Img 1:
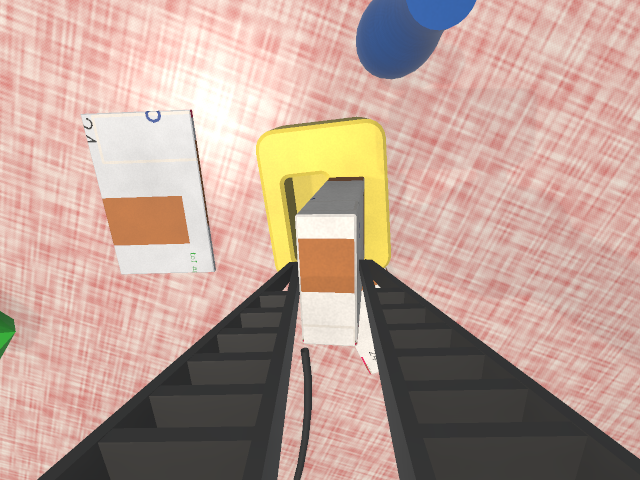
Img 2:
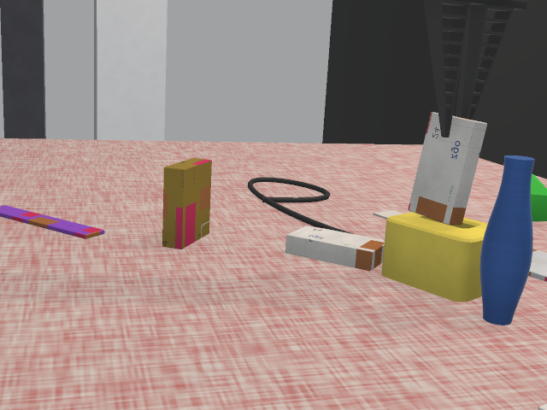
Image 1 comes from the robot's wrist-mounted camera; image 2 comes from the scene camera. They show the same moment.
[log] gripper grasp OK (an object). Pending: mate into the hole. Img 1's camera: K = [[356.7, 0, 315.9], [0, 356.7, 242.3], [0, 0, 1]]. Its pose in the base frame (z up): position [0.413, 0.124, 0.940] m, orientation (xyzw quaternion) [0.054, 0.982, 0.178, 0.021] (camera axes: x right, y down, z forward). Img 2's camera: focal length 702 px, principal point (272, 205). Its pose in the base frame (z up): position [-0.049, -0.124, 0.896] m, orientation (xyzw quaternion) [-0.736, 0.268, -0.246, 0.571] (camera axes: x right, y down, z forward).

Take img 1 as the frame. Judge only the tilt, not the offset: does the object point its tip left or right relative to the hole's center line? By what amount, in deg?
7.4° right

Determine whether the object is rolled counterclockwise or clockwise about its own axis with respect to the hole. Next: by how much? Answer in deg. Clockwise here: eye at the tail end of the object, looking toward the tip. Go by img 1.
4.0° clockwise

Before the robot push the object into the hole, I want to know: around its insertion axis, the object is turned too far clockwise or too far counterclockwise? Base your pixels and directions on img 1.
Too far clockwise

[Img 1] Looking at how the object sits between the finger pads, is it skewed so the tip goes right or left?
Right

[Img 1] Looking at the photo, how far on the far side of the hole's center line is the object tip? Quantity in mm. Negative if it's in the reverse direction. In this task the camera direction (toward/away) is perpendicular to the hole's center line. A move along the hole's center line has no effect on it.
-2.0

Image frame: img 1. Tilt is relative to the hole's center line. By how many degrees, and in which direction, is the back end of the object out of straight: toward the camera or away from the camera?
3.1°, toward the camera

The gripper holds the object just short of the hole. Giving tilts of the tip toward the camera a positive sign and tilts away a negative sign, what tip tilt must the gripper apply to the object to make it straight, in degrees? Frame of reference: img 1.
+3.1°

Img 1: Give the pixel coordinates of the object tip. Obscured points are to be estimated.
(347, 218)

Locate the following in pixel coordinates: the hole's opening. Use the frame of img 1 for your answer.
(310, 221)

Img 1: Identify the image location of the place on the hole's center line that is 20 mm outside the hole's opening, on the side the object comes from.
(308, 233)

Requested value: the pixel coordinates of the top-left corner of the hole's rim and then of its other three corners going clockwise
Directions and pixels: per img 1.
(282, 178), (326, 174), (335, 259), (295, 263)

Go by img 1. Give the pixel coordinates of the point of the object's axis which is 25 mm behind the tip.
(343, 232)

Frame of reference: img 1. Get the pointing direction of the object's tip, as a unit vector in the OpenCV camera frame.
[0.15, -0.30, 0.94]

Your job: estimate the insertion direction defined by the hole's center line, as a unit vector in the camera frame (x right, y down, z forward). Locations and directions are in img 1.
[0.02, -0.35, 0.94]

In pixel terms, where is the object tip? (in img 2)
(434, 217)

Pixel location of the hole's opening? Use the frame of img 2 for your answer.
(446, 219)

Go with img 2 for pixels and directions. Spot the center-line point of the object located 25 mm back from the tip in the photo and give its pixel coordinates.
(441, 186)

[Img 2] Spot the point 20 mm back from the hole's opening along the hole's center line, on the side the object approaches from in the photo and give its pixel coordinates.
(449, 195)

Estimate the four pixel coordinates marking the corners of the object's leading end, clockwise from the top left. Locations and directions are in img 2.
(408, 210), (420, 210), (461, 225), (448, 224)

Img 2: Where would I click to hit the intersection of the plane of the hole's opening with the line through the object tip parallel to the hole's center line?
(433, 223)

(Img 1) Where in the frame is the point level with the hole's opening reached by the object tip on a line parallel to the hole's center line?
(346, 216)
